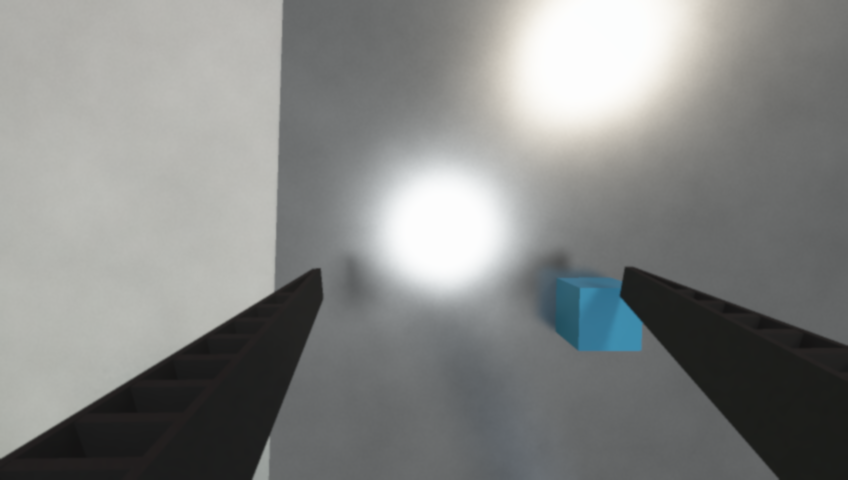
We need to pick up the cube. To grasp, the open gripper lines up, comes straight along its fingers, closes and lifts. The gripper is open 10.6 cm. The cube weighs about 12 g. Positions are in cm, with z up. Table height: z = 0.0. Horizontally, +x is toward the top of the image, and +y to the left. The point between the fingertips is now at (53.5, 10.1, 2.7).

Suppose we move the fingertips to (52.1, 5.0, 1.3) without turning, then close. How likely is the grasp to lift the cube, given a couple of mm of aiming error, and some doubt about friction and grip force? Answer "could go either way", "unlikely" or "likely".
likely

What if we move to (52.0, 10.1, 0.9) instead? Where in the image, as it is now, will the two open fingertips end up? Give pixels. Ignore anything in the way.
(334, 313) and (595, 310)

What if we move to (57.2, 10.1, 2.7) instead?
(320, 176) and (625, 176)
